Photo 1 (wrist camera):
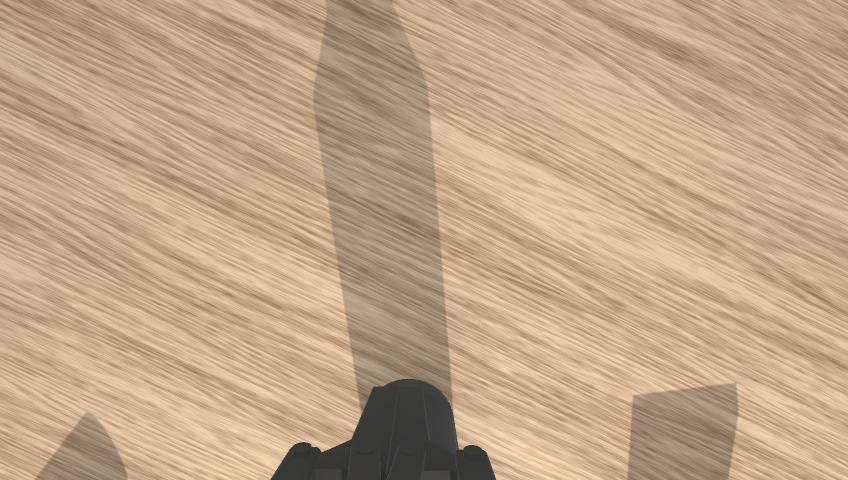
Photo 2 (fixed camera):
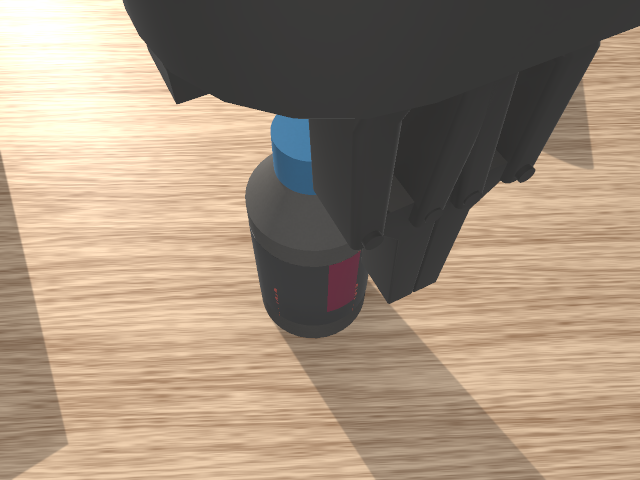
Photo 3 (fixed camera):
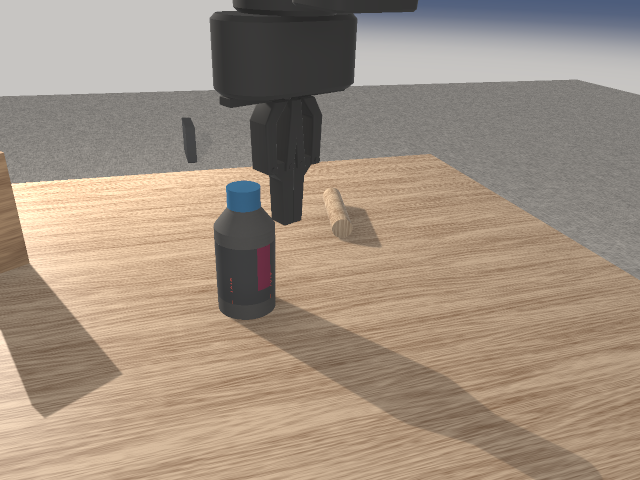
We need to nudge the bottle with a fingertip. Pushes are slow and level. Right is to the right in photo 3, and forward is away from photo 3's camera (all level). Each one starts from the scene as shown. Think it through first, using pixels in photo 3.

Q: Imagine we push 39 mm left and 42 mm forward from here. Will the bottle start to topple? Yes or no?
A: Center of mass: [245, 257]
Path: [286, 219] to [242, 198]
The push is 102 mm up, and the edge of the base is 26 mm past the center of mass.
Tipping takes table friction over about 0.3, and most tables have more.
Answer: Yes

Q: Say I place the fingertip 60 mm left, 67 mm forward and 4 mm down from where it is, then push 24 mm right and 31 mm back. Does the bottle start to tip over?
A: Center of mass: [245, 257]
Path: [223, 190] to [245, 205]
The push is 98 mm up, and the edge of the base is 26 mm past the center of mass.
Tipping takes table friction over about 0.3, and most tables have more.
Answer: Yes.
